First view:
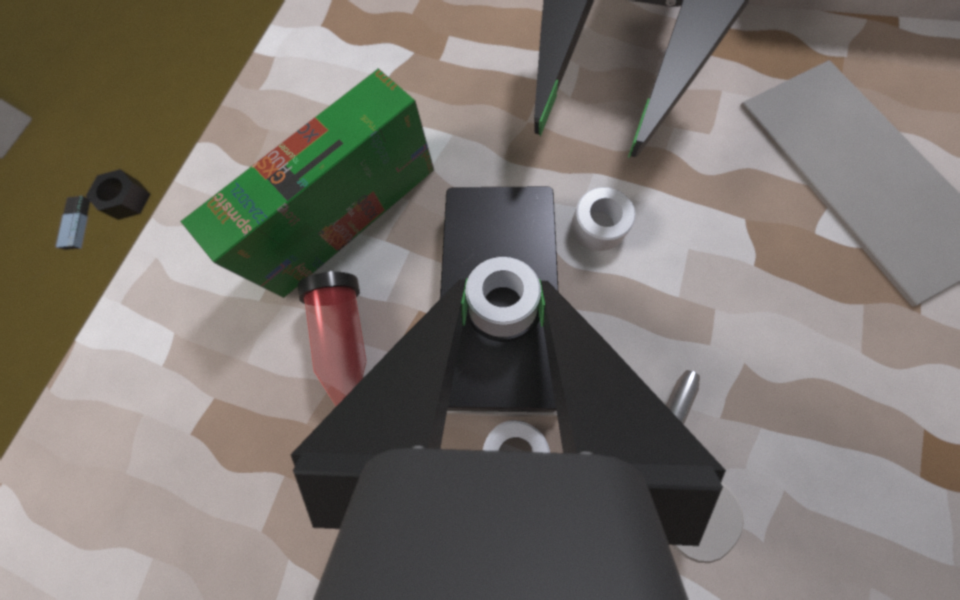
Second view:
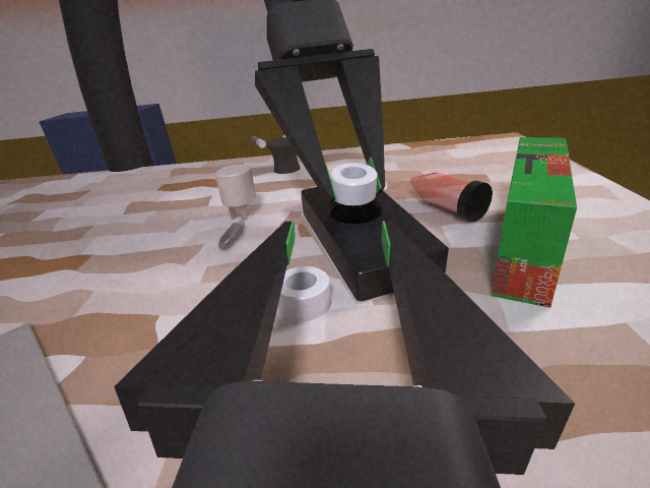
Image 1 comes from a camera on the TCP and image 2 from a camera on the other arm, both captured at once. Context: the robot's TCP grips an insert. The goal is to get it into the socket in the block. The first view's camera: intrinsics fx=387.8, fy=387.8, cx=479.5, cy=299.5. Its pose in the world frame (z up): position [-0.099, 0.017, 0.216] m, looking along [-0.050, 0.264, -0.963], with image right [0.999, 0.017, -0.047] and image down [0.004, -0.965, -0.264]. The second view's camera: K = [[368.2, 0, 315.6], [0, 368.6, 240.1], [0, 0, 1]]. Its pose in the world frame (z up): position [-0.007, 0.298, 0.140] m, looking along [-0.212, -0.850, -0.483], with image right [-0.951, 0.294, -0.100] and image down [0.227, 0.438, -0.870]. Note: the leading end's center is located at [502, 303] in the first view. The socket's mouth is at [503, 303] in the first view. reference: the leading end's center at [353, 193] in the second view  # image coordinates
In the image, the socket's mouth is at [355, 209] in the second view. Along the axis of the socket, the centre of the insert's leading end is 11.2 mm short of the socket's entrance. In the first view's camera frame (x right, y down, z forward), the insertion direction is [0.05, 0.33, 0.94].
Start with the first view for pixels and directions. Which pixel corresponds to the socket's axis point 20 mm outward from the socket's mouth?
[504, 288]
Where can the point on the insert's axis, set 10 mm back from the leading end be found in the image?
[502, 294]
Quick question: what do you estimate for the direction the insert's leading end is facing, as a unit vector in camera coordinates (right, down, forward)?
[0.05, 0.42, 0.91]
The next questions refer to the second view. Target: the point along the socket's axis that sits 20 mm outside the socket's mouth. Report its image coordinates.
[354, 184]
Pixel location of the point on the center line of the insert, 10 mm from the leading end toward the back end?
[353, 181]
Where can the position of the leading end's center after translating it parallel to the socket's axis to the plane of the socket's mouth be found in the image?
[353, 207]
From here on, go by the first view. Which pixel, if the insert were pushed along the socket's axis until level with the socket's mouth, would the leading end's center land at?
[502, 311]
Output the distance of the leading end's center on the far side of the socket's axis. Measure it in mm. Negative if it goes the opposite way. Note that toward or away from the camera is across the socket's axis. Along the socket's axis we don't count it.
-4.4
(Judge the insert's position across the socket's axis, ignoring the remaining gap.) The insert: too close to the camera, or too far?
Too close
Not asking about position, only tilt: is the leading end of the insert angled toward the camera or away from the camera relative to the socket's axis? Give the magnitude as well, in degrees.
Toward, 5 degrees
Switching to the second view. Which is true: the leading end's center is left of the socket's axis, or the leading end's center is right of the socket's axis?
Left
